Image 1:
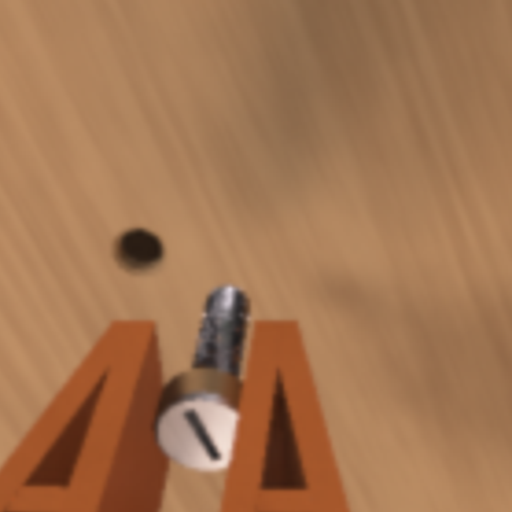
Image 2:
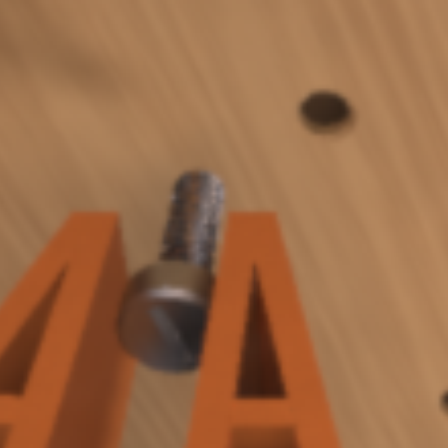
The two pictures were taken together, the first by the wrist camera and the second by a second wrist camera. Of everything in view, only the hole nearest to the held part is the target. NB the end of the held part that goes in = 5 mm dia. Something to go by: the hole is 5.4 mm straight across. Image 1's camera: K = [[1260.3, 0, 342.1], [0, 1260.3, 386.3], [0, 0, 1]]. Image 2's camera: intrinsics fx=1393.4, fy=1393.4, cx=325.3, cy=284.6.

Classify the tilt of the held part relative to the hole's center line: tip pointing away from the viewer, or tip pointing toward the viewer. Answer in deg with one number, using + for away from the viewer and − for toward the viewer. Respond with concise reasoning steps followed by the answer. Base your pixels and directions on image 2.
If it were straight, the held part would be seen about 38° from end-on
It's seen about 35° from end-on
Its rear end leans 38 - 35 = 3° toward the viewer, so its tip points away from the viewer
So: +3
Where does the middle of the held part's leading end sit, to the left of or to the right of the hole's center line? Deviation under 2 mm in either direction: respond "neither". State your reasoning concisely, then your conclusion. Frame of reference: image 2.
Tip at (199,189), hole at (324,117)
Gap along the axis ≈ 11.8 mm
Pushed straight in, it lands at (211,119)
Its miss has a component of 112.0 px to the left
Scale that way ≈ 9.77 px/mm
Offset = 112.0 / 9.77 = 11.5 mm
So: Left
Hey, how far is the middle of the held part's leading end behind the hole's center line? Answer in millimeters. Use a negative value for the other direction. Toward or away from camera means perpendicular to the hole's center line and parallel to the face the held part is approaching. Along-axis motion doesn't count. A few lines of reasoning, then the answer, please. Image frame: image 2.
Image 2: tip at (199,189), hole at (324,117)
Image 1: tip at (228,303), hole at (140,252)
Let g be the gap along the axis, d the offset away from image 2's camera, and s the offset to the right in image 2
s ≈ -11.5 mm
In image 2 it looks 7.7 mm out along the axis: 0.57 g + 0.82 d + 0.06 s = 7.7
In image 1 it looks 1.9 mm out along the axis: 0.51 g - 0.83 d + 0.22 s = 1.9
Solving: g = 11.9 mm, d = 2.0 mm
So: +2.0
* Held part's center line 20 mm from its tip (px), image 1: (205,423)
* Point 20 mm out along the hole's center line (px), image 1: (106,347)
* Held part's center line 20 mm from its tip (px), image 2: (174,322)
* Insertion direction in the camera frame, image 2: [0.03, -0.66, 0.75]
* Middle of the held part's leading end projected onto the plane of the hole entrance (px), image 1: (240,250)
